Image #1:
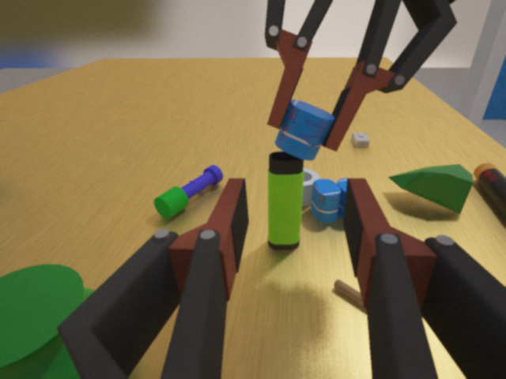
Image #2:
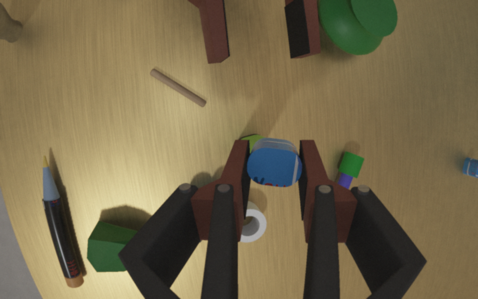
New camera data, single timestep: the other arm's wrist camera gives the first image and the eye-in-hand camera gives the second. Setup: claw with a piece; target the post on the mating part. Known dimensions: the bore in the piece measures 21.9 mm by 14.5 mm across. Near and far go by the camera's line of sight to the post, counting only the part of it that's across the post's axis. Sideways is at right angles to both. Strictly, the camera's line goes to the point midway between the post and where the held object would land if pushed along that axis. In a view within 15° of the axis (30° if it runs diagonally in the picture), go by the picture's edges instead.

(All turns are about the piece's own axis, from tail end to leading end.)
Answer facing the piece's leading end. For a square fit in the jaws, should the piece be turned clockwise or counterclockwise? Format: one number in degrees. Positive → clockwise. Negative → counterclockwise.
6.7

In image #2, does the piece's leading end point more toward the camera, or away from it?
Away

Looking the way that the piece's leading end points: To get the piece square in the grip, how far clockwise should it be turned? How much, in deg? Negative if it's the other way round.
-6.7
